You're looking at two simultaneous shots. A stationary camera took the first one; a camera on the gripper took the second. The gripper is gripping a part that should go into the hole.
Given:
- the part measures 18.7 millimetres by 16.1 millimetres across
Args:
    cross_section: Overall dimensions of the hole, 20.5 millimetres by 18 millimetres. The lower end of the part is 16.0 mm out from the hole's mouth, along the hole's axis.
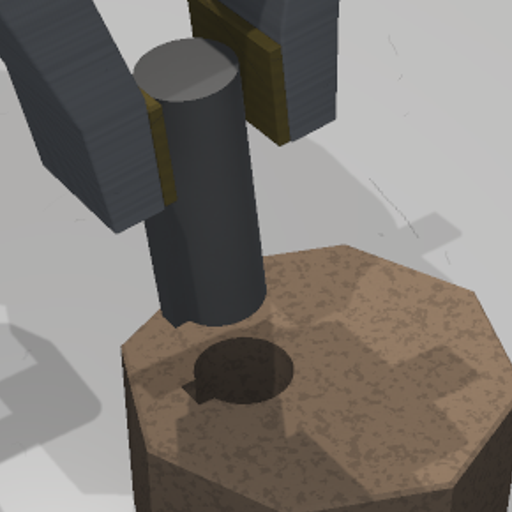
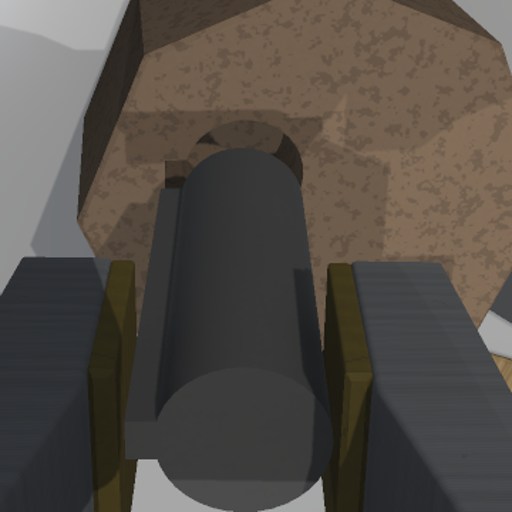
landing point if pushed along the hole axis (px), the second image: [228, 153]
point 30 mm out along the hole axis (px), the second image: [272, 283]
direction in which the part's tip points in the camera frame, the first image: [0.11, 0.67, 0.73]
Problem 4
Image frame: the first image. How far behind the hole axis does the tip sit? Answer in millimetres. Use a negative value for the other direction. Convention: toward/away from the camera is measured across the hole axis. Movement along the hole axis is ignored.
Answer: 2
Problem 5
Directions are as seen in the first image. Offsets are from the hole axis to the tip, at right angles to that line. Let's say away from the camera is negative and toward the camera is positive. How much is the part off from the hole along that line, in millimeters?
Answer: -2 mm
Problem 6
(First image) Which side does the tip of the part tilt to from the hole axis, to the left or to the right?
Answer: right
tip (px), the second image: [241, 203]
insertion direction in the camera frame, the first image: [0.02, 0.73, 0.69]
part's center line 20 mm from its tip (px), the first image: [206, 204]
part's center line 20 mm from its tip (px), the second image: [242, 284]
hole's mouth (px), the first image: [243, 369]
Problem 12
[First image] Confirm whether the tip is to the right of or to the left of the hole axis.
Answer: left
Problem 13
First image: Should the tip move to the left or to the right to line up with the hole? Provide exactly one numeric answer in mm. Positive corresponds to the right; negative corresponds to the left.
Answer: 4
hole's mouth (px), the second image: [243, 176]
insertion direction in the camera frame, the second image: [-0.10, -0.37, 0.92]
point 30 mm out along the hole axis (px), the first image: [241, 234]
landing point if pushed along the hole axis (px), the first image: [221, 363]
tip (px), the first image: [220, 293]
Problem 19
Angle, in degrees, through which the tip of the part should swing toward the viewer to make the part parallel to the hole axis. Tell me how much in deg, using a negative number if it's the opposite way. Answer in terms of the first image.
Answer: 4
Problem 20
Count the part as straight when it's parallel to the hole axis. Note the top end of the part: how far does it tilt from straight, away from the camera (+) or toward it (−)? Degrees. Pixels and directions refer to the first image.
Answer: -4°
